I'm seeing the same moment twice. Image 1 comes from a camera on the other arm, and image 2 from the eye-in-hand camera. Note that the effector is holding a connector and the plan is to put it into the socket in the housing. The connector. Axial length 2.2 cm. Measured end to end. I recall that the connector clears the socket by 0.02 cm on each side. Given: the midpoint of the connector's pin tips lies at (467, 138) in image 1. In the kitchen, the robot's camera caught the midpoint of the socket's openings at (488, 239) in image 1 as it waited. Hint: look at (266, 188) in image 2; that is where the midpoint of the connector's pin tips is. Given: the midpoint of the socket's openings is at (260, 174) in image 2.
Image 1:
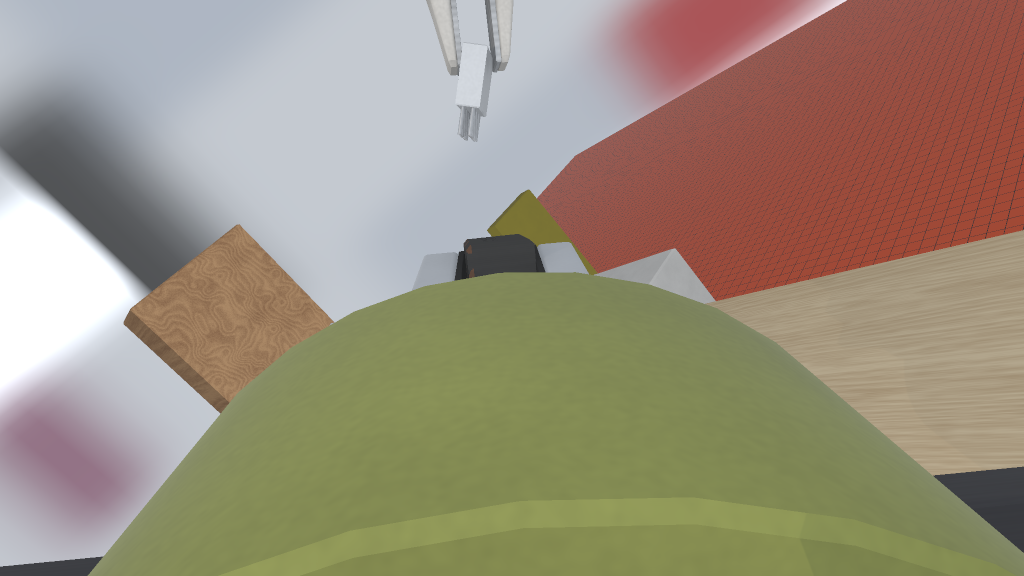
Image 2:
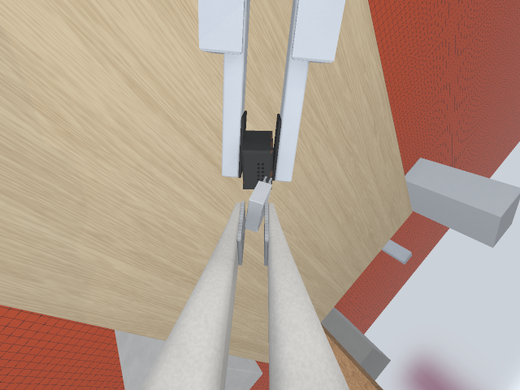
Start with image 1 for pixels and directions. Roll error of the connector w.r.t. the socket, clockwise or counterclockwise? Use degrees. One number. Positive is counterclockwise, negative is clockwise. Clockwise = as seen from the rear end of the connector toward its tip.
-9

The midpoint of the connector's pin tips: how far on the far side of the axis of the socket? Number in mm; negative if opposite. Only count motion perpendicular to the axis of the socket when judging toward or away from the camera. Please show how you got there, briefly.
Image 1: tip at (467, 138), socket at (488, 239)
Image 2: tip at (266, 188), socket at (260, 174)
Let g be the gap along the axis, d the offset away from image 1's camera, and s the offset to the right in image 1
s ≈ -2.8 mm
In image 1 it looks 26.5 mm out along the axis: 1.0 g + 0.07 d = 26.5
In image 2 it looks 6.9 mm out along the axis: 0.5 g + 0.86 d - 0.02 s = 6.9
Solving: g = 27.0 mm, d = -7.8 mm
=> -7.8

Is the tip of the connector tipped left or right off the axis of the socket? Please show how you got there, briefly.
Tip at (467, 138)
20 mm back along its center line: (478, 58)
If it were straight, that would be at (459, 57)
The difference has a component of 18.8 px right
At about 3.94 px/mm, that's 18.8 / 3.94 = 4.8 mm
Its rear end leans asin(4.8 / 20) = 14° that way, so its tip points left
=> left

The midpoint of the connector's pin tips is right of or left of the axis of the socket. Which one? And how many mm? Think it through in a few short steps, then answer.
Tip at (467, 138), socket at (488, 239)
Gap along the axis ≈ 27.1 mm
Pushed straight in, it lands at (478, 242)
Its miss has a component of 10.2 px left
Scale that way ≈ 3.71 px/mm
Offset = 10.2 / 3.71 = 2.7 mm
=> left, 2.7 mm

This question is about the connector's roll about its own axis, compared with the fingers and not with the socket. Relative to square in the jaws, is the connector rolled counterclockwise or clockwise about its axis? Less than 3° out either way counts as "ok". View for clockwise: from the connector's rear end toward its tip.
clockwise

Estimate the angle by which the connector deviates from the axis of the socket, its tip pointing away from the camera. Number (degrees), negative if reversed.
-1
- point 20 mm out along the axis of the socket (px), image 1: (481, 165)
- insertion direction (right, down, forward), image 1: [0.10, 0.98, 0.14]
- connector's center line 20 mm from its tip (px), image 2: (254, 214)
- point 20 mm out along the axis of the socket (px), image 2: (259, 193)
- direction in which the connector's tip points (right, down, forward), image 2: [0.26, -0.55, 0.79]
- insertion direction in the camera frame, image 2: [0.02, -0.57, 0.82]
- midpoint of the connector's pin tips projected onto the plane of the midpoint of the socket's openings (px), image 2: (266, 162)

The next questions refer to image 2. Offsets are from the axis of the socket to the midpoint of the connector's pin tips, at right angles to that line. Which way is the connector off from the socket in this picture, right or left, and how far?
Right, 3.1 mm

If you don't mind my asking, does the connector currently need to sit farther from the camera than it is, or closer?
farther
